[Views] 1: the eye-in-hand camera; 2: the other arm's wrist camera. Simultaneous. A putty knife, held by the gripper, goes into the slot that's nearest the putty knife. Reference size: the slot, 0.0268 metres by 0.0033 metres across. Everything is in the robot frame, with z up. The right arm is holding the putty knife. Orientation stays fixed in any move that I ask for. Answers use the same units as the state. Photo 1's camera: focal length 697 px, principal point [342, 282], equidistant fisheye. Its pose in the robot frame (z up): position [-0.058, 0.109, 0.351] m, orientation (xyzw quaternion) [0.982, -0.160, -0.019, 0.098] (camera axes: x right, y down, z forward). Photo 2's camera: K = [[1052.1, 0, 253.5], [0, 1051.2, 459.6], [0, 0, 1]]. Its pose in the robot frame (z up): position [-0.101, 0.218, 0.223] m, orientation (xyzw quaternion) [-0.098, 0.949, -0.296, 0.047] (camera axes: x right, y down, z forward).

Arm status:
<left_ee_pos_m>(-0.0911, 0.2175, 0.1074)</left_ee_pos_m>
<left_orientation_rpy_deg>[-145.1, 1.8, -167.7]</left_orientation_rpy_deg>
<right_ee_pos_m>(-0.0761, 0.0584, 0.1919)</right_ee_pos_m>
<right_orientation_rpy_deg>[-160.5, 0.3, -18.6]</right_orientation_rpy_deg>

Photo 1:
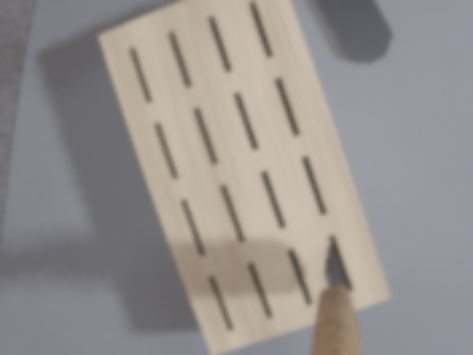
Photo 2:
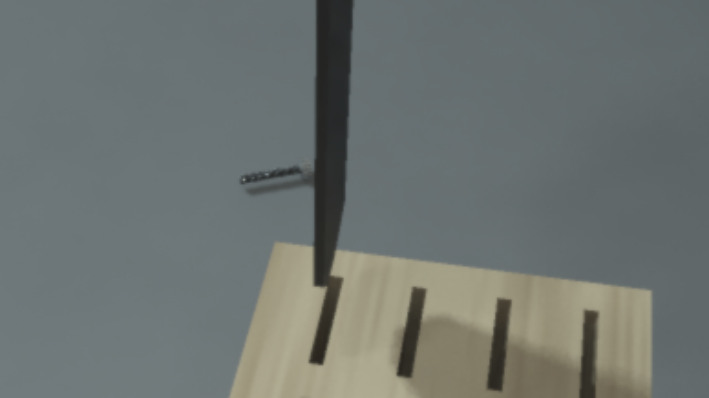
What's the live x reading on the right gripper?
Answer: -0.0761
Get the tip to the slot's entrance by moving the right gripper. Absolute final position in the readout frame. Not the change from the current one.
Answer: (-0.0760, 0.0582, 0.1765)
